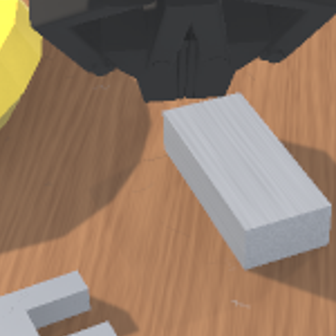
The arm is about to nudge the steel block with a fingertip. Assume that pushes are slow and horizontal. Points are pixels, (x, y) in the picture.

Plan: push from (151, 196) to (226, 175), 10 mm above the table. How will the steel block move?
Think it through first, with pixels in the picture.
In the picture, it goes mostly right.
The center of mass is at (242, 175).
The push's line passes through the center of mass.
Pushing right, through the center of mass, slides it with almost no turn.
Answer: It slides along with almost no turn.
